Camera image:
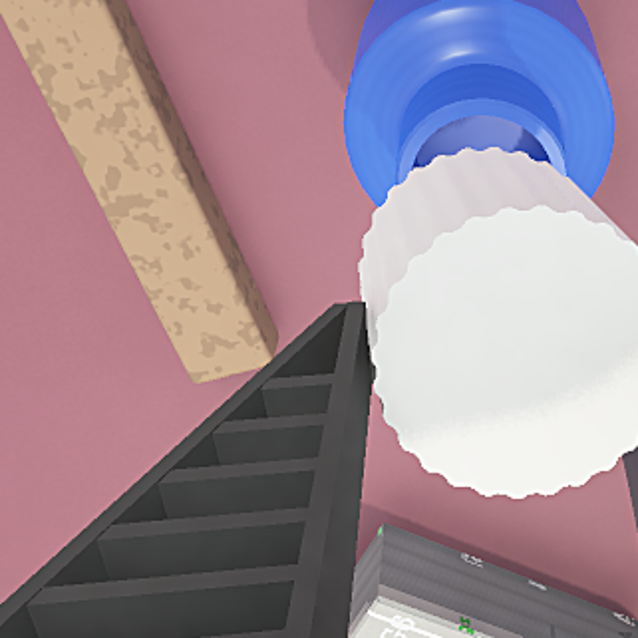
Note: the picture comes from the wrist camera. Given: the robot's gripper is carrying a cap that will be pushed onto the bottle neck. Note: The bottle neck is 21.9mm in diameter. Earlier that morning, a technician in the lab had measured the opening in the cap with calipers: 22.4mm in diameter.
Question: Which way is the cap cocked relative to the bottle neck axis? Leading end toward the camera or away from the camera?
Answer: Away
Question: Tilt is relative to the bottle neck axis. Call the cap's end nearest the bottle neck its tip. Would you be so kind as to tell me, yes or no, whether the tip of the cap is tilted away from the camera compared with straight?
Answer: Yes
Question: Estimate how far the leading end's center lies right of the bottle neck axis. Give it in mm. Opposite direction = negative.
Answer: -0.1
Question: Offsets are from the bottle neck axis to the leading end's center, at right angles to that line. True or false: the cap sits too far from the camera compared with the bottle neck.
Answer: False
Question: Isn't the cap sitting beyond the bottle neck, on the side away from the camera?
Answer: No
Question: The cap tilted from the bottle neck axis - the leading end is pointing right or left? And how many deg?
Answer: Left, 7 deg
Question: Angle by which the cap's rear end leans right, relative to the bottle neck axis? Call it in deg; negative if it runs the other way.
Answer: 7
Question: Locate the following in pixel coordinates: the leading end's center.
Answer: (485, 271)
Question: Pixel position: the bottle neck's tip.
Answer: (483, 183)
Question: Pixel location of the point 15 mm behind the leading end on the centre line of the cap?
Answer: (506, 313)
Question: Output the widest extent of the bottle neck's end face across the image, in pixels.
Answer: 168 px
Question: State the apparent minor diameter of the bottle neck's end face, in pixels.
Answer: 153 px
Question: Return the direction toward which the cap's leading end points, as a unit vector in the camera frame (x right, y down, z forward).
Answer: [-0.24, -0.33, 0.91]
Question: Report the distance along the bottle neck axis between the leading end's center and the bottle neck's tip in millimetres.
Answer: 25.2 mm
